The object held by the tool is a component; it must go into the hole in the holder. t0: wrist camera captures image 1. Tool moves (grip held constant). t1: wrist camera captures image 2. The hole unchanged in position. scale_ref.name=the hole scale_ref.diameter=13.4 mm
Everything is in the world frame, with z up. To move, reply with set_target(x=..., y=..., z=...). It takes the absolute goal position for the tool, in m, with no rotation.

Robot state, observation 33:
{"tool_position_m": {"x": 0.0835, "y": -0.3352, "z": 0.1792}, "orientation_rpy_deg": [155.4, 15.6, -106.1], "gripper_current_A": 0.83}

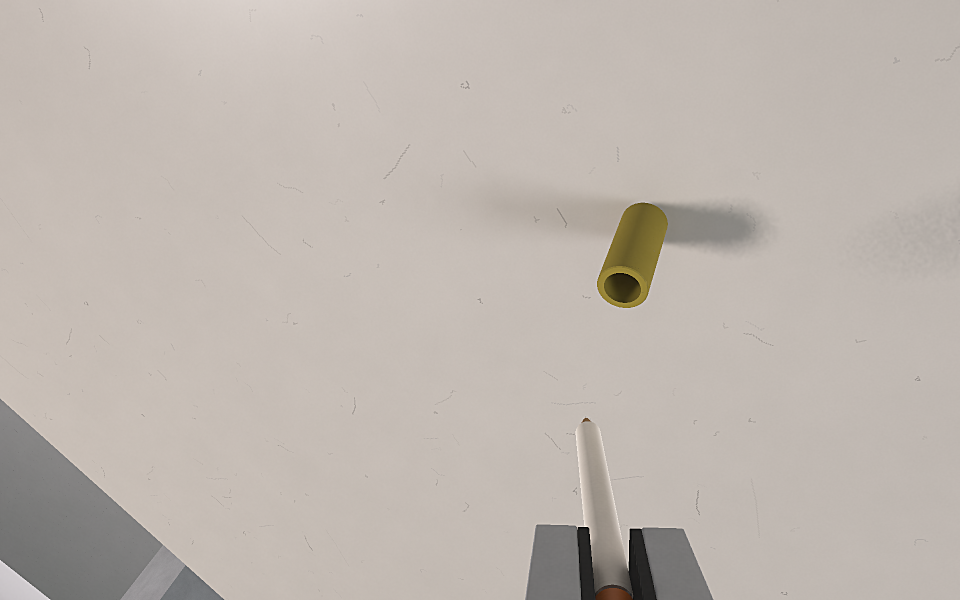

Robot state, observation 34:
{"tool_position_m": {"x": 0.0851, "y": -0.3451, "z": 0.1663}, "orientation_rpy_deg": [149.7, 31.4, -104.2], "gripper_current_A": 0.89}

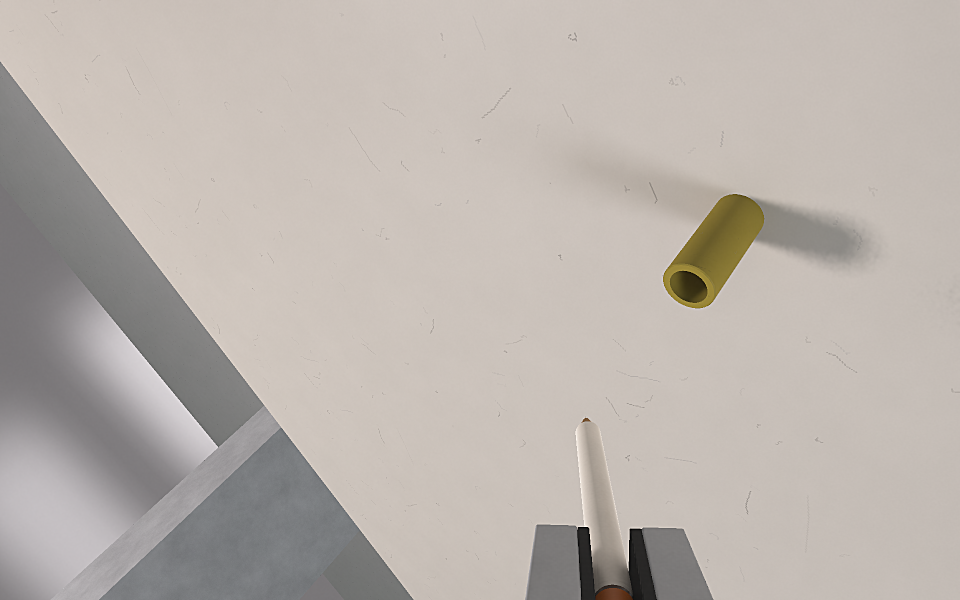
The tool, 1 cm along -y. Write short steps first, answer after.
Now at {"x": 0.0851, "y": -0.3451, "z": 0.1663}
Move by {"x": 0.0000, "y": -0.0100, "z": 0.0000}
x: 0.0851 + 0.0000 = 0.0851
y: -0.3451 - 0.0100 = -0.3551
z: 0.1663 + 0.0000 = 0.1663
So: set_target(x=0.0851, y=-0.3551, z=0.1663)
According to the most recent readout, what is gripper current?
0.89 A
